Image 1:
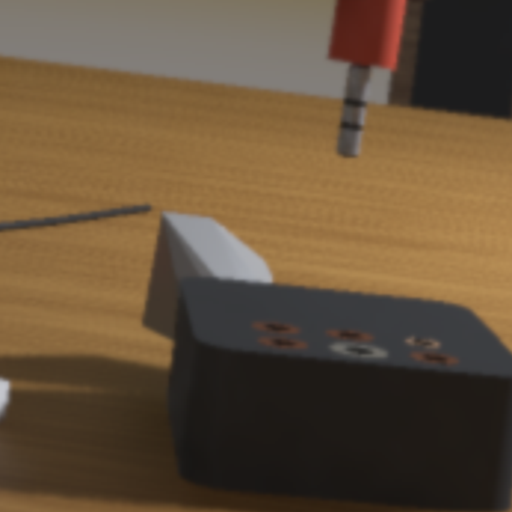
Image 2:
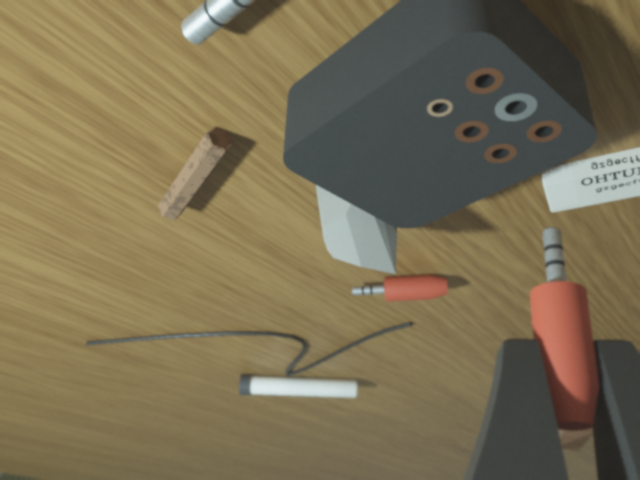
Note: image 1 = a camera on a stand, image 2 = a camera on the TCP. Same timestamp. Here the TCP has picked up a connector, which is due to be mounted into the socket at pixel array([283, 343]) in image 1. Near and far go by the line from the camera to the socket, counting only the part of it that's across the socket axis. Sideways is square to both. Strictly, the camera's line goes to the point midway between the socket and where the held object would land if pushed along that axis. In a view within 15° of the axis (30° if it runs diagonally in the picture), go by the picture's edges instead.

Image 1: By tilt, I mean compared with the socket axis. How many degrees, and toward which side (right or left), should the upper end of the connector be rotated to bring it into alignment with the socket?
2° to the left
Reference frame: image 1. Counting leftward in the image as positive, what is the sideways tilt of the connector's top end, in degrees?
-2°
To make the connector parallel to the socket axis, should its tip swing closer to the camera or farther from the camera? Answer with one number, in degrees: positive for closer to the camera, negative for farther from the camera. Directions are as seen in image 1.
-3
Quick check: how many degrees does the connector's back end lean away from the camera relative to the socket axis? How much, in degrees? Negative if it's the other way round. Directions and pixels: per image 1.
3
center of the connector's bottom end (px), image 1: (346, 157)
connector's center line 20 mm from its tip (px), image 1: (367, 24)
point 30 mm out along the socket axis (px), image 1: (306, 147)
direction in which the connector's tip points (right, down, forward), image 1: [-0.15, 0.99, 0.07]
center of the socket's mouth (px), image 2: (544, 131)
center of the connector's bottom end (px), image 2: (551, 229)
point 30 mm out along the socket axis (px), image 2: (564, 244)
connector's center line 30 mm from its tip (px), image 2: (566, 374)
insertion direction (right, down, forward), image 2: [0.03, -0.87, 0.49]
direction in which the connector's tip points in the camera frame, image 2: [0.09, -0.87, 0.48]
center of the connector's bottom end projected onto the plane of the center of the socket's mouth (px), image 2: (532, 118)
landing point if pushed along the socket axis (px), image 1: (322, 348)
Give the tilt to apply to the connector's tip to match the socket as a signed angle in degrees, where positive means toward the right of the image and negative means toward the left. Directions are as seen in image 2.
-3°
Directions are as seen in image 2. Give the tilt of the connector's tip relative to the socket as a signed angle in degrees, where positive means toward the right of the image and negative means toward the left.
+3°
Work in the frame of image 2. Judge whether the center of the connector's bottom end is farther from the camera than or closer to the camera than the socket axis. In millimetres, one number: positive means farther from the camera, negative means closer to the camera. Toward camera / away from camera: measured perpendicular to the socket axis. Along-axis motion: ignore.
-5.8
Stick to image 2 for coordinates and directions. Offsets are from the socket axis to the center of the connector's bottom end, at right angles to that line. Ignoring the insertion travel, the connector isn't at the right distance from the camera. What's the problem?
It's too close to the camera.
